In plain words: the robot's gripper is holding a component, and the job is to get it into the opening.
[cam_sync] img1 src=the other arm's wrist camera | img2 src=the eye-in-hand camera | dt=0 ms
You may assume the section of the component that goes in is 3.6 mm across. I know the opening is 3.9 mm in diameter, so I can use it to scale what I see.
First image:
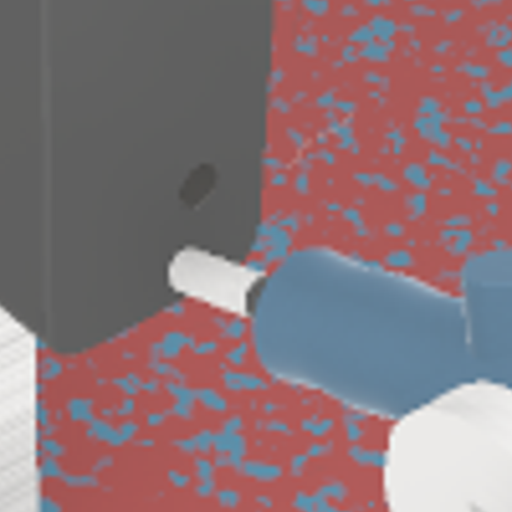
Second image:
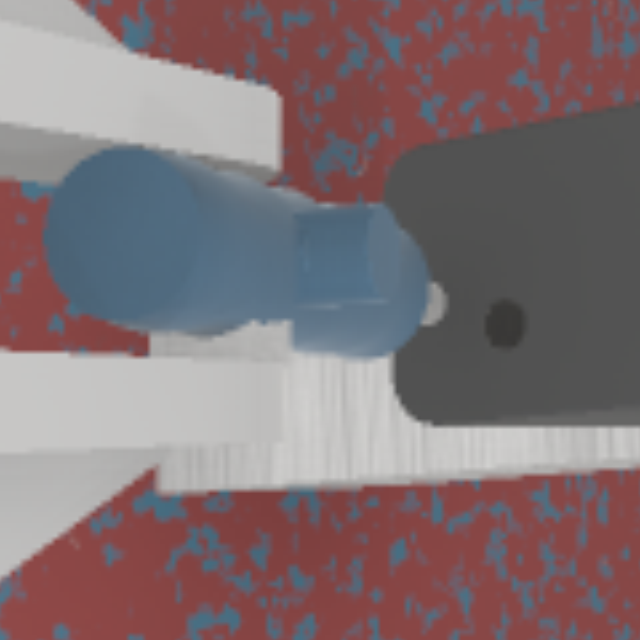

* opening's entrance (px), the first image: (199, 186)
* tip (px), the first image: (185, 269)
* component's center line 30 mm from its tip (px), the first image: (451, 369)
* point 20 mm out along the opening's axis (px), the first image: (373, 313)
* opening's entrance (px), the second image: (504, 324)
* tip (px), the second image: (425, 303)
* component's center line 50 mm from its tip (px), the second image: (140, 238)
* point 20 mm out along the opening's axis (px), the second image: (344, 312)
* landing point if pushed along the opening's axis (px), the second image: (435, 304)
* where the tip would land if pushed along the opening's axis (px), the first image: (174, 261)

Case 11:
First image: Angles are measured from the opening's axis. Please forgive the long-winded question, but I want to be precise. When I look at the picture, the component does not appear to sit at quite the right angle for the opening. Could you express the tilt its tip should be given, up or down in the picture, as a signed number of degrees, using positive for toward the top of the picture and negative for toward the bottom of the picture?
+12°

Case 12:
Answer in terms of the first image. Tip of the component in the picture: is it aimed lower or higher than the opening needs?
lower

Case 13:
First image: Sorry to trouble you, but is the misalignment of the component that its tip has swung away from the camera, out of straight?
Yes

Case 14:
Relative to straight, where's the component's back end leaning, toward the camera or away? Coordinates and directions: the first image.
It's leaning toward the camera.

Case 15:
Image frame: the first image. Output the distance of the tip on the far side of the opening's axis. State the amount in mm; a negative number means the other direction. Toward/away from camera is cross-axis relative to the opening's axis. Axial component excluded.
3.5

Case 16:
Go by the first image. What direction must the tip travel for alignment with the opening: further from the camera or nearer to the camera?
nearer

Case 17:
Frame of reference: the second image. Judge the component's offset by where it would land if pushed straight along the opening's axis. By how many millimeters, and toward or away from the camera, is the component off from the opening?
6.8 mm away from the camera.

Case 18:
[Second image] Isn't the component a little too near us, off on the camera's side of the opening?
No

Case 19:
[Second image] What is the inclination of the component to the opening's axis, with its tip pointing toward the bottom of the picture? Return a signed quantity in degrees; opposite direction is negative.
3

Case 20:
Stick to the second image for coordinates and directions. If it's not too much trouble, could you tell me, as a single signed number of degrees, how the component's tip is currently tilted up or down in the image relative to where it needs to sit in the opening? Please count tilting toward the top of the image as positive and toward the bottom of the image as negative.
-3°
